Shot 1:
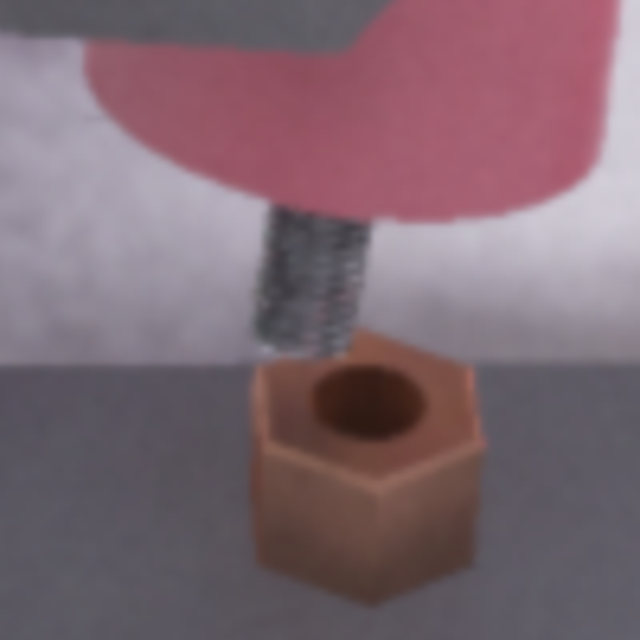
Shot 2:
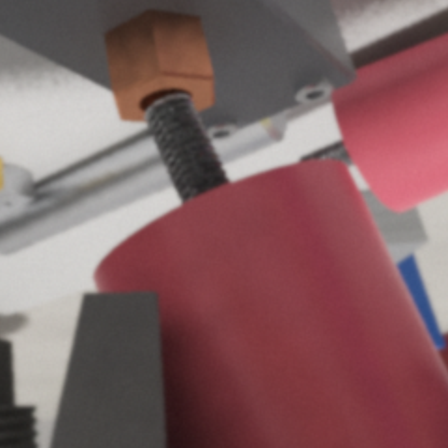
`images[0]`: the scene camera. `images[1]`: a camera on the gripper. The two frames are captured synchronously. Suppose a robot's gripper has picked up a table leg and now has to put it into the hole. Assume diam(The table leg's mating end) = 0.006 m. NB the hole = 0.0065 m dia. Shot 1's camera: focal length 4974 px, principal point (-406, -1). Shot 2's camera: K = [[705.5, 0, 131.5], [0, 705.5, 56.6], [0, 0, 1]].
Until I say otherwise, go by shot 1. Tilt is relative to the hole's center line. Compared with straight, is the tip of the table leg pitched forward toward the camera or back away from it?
The tip is pitched forward toward the camera.

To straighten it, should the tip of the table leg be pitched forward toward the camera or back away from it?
The tip should be pitched back away from the camera.

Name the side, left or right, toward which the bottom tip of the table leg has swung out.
left

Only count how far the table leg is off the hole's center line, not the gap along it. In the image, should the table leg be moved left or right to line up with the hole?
Right

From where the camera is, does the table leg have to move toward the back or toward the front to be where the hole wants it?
front
